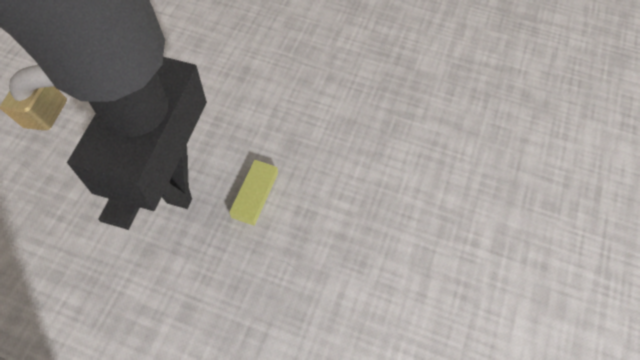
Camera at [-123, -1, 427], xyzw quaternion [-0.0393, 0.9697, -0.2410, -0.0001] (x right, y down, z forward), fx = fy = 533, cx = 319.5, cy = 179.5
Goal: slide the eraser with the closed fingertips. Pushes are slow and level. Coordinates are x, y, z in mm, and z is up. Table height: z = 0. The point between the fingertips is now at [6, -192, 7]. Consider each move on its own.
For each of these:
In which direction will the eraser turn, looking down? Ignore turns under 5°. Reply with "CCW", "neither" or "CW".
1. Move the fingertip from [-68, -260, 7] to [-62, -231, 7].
neither
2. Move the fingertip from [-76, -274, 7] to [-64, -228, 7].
neither
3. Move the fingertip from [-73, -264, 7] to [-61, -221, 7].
neither
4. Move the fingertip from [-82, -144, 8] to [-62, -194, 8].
CW
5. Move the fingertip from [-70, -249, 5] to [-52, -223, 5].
CCW
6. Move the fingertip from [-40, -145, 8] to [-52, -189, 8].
neither
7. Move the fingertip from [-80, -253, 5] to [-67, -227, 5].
neither
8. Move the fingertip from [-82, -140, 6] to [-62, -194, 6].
CW
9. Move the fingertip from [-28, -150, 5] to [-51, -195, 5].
neither
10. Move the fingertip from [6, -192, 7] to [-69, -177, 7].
CCW
